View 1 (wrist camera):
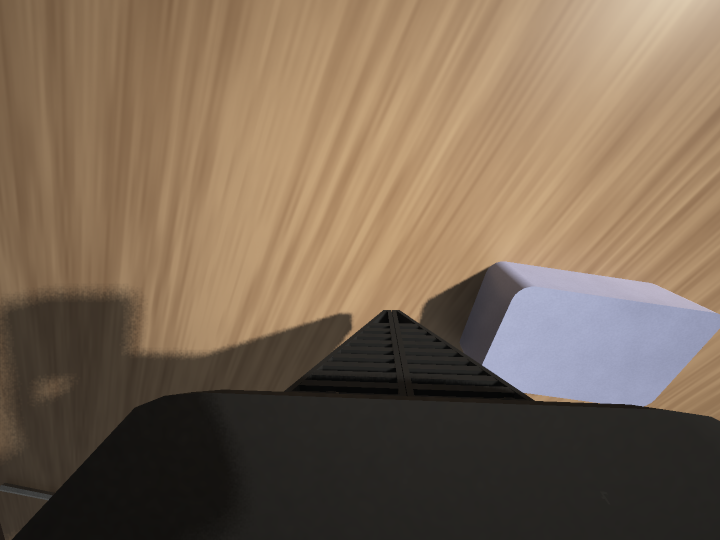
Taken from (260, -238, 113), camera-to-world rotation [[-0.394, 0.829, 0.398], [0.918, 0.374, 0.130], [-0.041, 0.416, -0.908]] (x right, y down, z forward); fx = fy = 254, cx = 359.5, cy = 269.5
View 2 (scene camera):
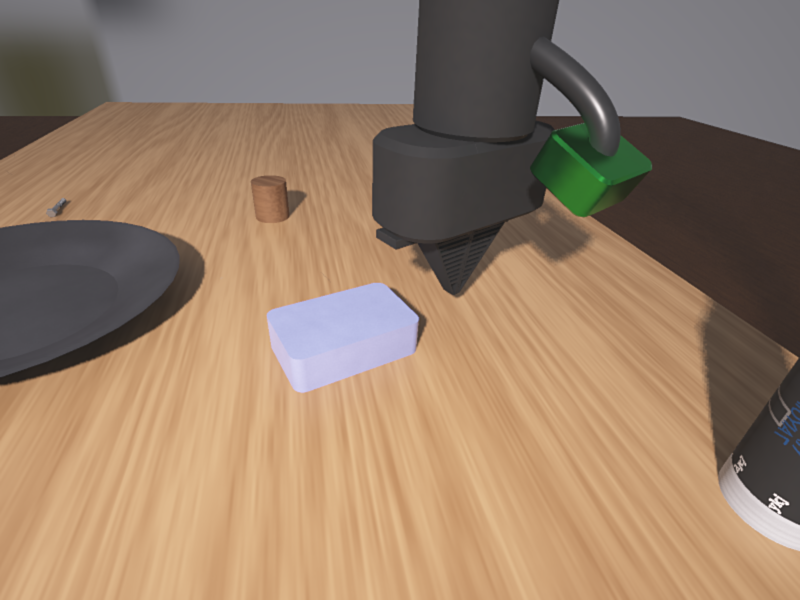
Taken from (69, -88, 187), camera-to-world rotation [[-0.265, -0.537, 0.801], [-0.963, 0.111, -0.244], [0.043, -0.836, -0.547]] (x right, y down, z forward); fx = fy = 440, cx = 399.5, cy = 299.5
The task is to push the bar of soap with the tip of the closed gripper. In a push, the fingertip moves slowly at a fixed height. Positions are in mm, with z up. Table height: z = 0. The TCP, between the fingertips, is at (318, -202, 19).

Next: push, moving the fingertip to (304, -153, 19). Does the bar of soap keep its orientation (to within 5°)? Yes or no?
Yes

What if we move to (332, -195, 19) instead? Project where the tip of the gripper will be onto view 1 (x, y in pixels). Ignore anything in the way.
(391, 347)

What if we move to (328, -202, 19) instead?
(381, 335)

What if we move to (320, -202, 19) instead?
(388, 323)

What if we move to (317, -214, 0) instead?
(367, 287)

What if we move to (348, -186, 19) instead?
(394, 375)
